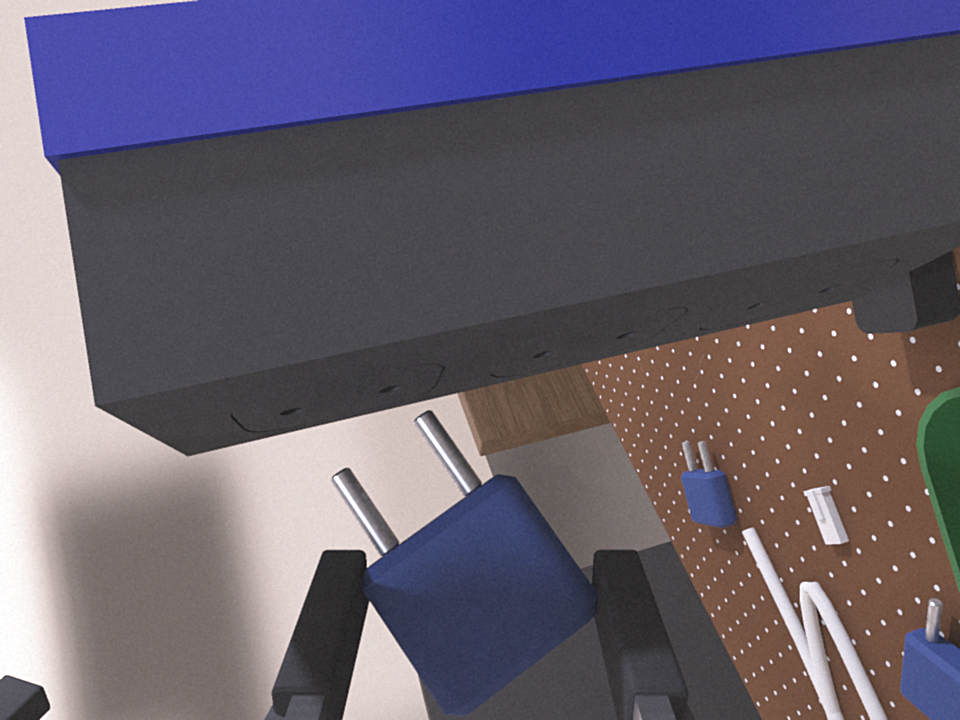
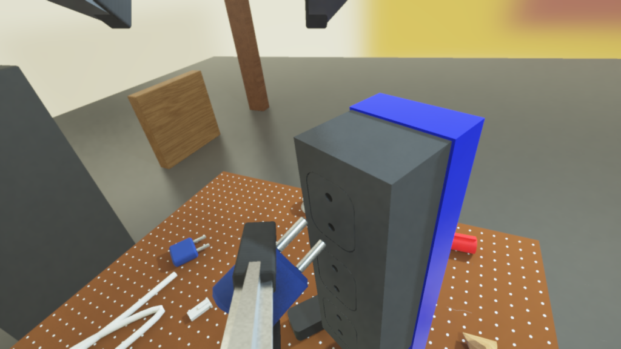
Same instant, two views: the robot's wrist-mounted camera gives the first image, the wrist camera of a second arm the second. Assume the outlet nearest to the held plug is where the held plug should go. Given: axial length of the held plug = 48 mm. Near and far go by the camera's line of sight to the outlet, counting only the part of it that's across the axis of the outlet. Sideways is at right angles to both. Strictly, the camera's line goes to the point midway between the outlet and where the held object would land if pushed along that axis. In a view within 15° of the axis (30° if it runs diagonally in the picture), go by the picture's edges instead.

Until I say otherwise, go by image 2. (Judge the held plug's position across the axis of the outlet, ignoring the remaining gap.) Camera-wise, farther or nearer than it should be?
Farther

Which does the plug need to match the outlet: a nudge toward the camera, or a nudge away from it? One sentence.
It needs a nudge toward the camera.

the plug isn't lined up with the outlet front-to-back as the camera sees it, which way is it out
back, away from the camera

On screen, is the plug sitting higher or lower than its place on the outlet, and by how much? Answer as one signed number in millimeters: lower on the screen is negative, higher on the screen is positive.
-2.9 mm

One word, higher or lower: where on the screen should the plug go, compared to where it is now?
higher

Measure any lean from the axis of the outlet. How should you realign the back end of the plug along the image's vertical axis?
Tilt it up

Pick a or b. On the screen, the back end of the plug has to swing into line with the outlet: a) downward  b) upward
b

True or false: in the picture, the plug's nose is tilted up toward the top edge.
True

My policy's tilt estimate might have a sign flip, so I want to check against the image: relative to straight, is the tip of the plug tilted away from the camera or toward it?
The tip is tilted toward the camera.

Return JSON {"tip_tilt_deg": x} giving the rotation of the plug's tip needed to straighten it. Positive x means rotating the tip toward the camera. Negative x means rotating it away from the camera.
{"tip_tilt_deg": -17}
